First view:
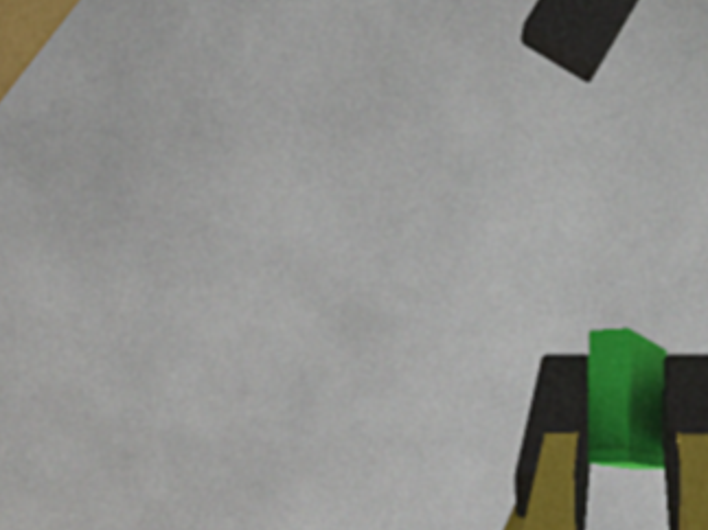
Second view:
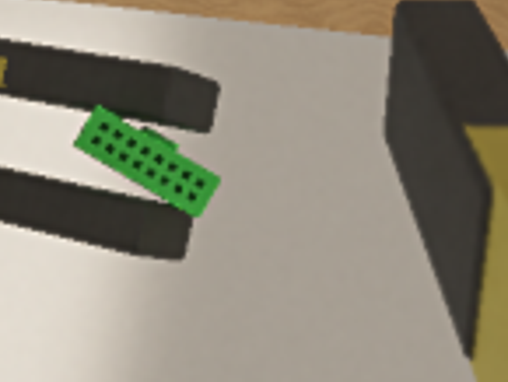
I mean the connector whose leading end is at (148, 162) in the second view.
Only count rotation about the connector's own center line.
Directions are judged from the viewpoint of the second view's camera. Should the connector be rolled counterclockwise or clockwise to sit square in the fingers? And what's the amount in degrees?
Counterclockwise, 18°
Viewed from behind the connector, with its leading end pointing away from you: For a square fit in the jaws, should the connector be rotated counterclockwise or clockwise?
Clockwise
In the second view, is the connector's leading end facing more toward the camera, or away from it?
Toward
